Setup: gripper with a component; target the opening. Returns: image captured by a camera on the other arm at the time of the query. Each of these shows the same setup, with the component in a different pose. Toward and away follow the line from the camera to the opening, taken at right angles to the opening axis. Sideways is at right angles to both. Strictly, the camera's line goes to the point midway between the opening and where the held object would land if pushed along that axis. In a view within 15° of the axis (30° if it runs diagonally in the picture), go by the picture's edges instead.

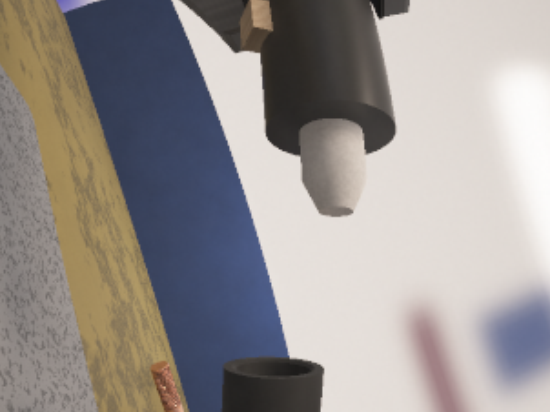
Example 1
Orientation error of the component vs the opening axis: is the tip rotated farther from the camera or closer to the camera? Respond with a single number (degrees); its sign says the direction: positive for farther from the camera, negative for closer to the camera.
-9

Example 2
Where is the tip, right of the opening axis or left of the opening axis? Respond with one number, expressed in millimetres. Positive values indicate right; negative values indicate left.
11.6
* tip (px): (336, 211)

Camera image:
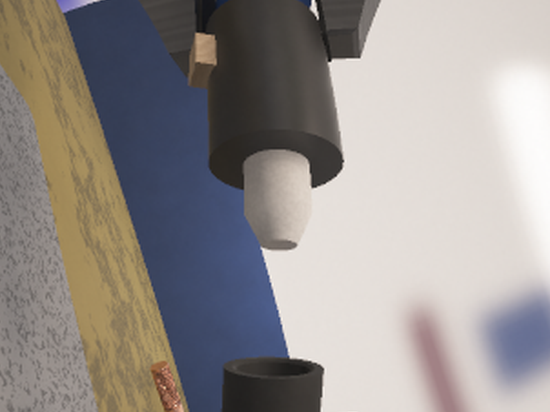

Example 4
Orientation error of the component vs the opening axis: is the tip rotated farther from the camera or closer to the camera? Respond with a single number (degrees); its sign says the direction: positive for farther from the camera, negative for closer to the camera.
-14

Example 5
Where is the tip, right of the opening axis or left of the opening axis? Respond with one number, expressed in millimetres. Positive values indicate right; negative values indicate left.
0.7
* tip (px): (279, 245)
